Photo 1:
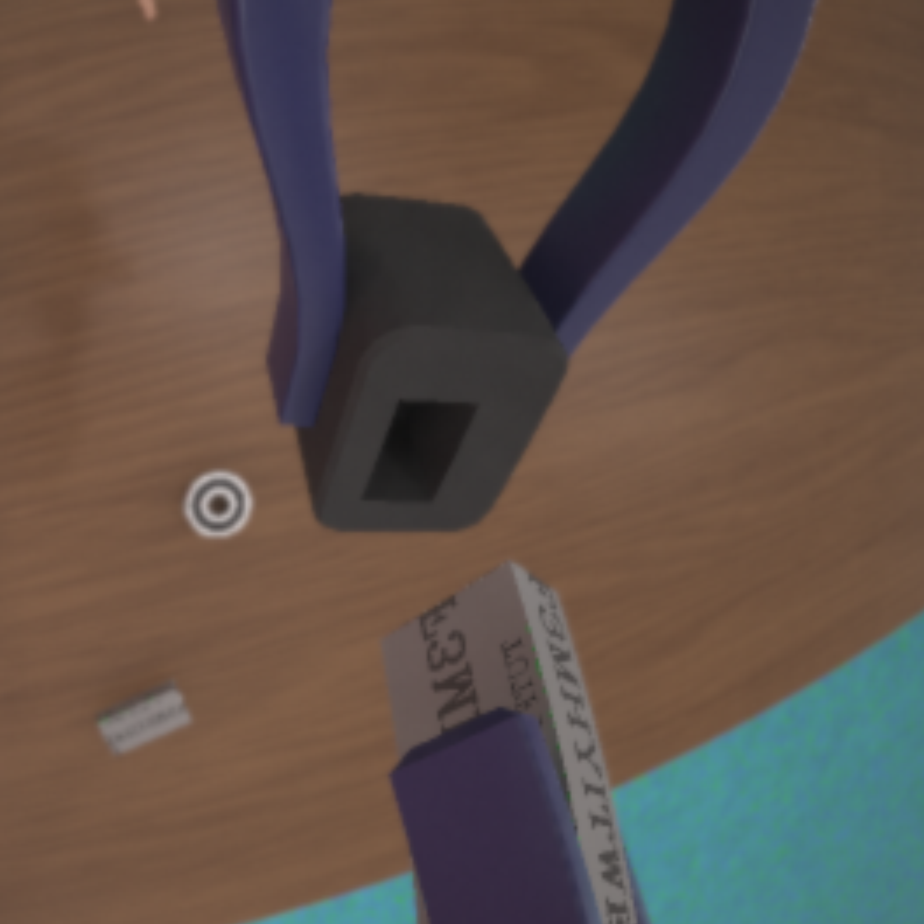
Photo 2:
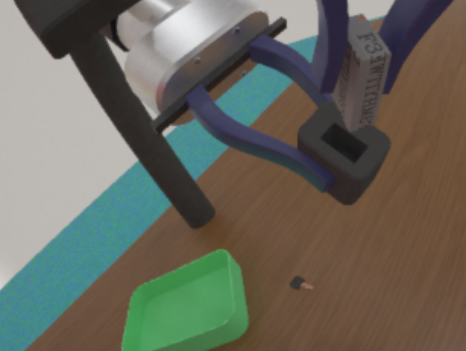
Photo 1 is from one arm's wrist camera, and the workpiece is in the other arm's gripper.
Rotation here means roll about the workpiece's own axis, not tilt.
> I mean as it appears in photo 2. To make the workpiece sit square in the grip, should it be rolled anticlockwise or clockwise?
Clockwise

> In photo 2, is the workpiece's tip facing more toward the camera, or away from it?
Away

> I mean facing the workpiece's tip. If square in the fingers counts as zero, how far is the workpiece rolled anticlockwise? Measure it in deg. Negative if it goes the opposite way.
-10
